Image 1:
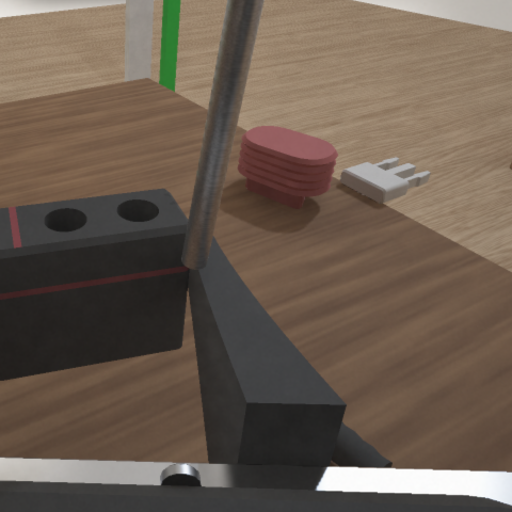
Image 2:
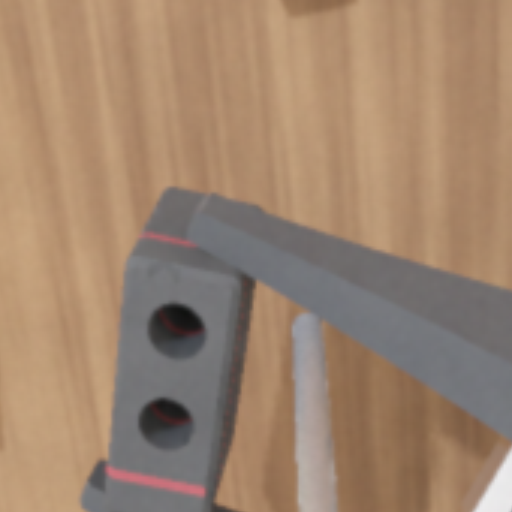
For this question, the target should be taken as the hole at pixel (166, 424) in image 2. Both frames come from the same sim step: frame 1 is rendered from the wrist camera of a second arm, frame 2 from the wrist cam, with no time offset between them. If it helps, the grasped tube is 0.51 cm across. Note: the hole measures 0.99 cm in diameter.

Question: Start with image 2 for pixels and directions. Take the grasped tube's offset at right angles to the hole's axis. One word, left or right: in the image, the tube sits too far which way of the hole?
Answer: right
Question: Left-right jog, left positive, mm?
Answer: 17.9 mm
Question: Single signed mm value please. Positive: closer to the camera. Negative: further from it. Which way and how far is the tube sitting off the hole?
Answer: 25.6
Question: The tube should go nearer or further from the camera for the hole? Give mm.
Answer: Further, 25.6 mm.
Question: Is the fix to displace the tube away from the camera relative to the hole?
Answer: Yes
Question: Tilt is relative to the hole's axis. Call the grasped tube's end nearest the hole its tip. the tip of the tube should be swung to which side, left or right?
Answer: right
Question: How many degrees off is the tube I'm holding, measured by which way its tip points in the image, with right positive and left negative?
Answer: -6°
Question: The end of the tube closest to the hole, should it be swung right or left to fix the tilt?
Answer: It should be swung right.
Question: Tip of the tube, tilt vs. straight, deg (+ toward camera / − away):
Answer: -2°
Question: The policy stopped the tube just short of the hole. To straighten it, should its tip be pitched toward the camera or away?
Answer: Its tip should be pitched toward the camera.
